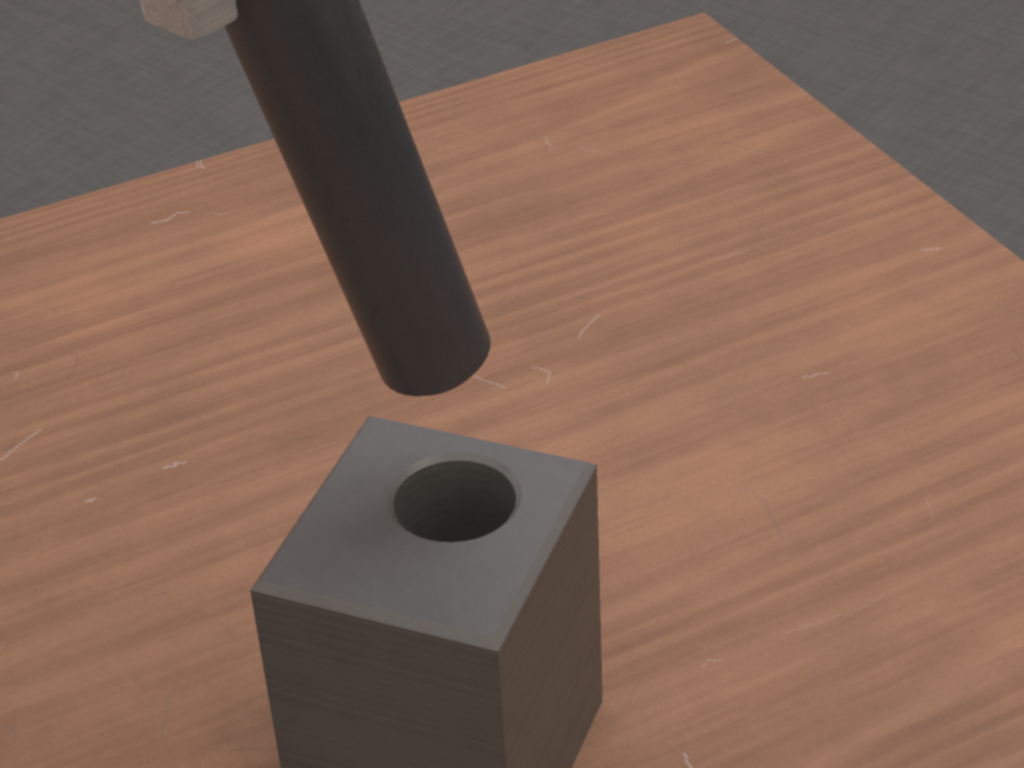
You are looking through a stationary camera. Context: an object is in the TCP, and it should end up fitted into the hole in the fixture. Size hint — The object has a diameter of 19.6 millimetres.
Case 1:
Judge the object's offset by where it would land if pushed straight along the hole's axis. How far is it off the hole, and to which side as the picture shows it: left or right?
0.8 mm to the left

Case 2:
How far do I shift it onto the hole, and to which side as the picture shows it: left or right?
0.8 mm to the right

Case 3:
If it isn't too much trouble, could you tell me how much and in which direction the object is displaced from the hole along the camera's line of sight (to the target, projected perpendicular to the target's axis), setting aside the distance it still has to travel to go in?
0.8 mm away from the camera

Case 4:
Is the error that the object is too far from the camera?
Yes

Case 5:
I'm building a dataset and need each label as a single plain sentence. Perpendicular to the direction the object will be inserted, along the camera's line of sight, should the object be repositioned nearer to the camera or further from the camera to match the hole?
It should be repositioned nearer to the camera.

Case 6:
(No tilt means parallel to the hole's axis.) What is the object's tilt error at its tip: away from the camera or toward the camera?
The tip is off by 3.8° away from the camera.

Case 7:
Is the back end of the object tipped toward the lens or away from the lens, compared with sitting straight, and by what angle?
Toward the lens, 3.8°

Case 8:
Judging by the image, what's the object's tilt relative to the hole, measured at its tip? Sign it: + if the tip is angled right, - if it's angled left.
13.6°

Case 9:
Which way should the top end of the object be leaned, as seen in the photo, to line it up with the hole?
Right
